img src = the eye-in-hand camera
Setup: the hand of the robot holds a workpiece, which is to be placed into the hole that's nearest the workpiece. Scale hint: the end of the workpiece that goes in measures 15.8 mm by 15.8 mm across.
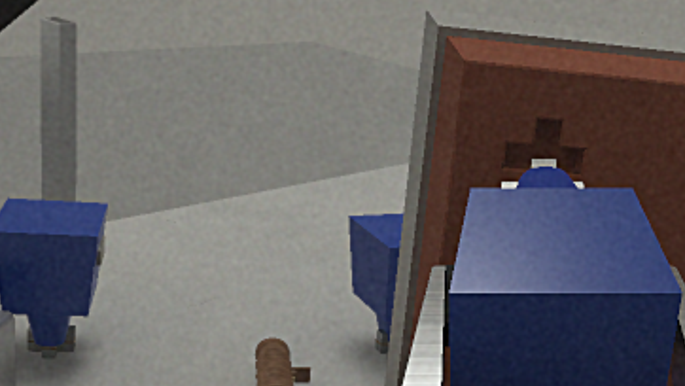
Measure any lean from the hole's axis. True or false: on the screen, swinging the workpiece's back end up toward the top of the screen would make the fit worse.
False
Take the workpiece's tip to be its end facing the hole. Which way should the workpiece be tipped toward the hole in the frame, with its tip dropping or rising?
dropping
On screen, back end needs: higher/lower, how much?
Higher, 19°
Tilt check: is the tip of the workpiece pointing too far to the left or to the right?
right
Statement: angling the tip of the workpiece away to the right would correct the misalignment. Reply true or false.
false
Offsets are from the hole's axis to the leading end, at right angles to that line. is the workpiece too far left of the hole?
yes
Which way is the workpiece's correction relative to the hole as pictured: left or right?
Right
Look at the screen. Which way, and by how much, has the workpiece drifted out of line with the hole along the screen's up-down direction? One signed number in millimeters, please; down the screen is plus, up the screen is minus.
+2.8 mm
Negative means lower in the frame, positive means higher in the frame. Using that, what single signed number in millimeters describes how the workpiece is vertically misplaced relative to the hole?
-2.8 mm
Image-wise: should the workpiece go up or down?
Up
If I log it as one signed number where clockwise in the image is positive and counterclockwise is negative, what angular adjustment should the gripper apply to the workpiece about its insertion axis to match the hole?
9°
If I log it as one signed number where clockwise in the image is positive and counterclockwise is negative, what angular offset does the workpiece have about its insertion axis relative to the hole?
-9°
